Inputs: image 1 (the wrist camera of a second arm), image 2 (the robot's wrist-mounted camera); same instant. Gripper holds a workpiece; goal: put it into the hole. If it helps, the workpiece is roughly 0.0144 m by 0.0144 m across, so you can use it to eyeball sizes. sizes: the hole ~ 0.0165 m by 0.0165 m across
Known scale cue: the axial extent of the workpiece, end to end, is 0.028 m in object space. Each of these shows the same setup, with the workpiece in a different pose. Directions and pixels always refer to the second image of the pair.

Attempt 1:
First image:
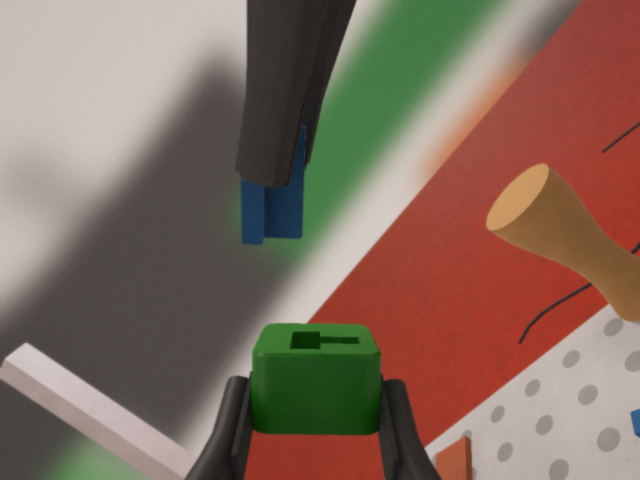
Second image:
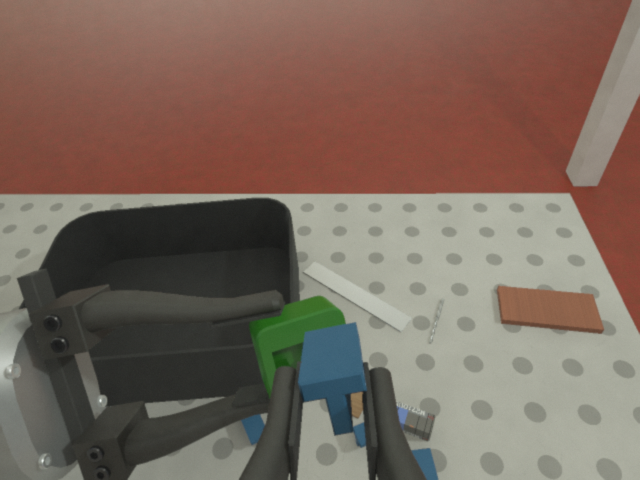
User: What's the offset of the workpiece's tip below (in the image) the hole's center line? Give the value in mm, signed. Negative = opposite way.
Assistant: -15
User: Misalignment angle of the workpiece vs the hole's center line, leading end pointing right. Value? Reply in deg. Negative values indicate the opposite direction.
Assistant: 18
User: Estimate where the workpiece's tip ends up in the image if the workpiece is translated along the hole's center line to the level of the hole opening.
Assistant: [312, 323]

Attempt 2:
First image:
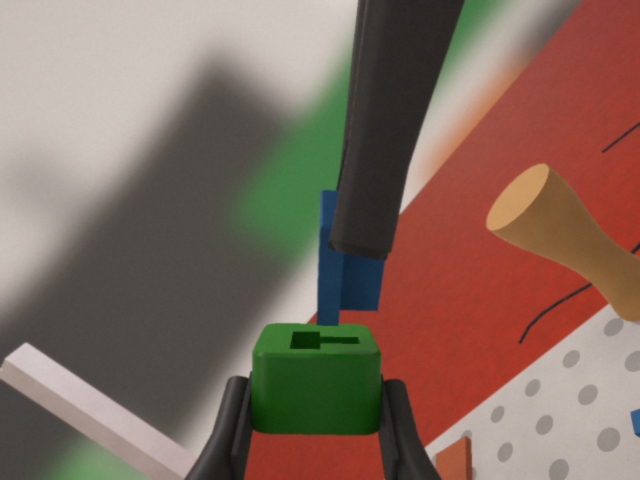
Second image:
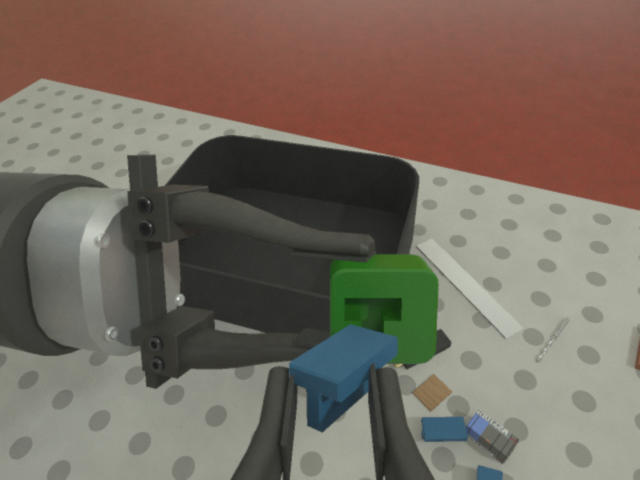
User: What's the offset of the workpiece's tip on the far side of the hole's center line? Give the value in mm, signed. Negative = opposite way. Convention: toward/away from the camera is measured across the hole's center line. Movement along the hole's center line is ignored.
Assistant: 5
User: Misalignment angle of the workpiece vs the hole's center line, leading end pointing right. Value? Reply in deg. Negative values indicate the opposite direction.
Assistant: 34
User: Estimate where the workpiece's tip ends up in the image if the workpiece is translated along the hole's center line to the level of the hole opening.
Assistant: [371, 341]

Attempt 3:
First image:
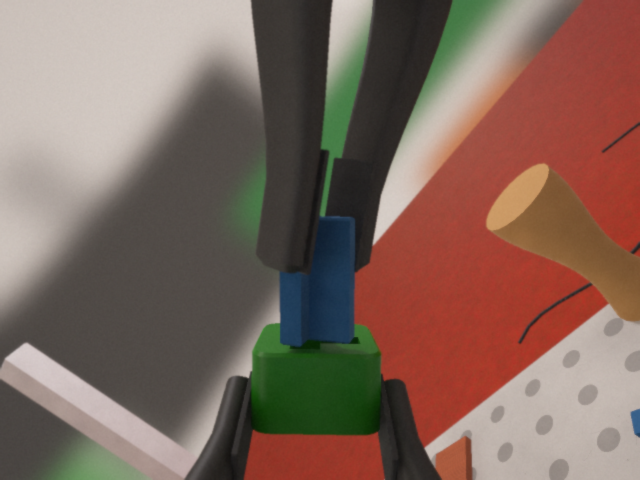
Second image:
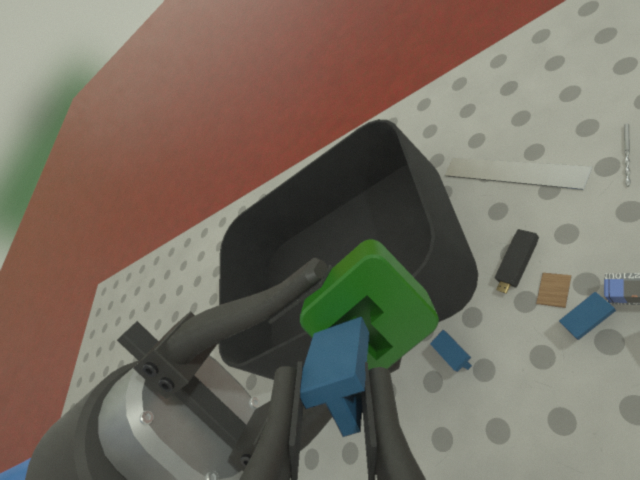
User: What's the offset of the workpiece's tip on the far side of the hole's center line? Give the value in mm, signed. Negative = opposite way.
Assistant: 3
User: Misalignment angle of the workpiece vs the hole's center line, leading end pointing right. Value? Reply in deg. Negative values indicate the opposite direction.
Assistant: 4
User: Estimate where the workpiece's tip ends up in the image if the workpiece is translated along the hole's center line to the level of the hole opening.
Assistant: [348, 343]
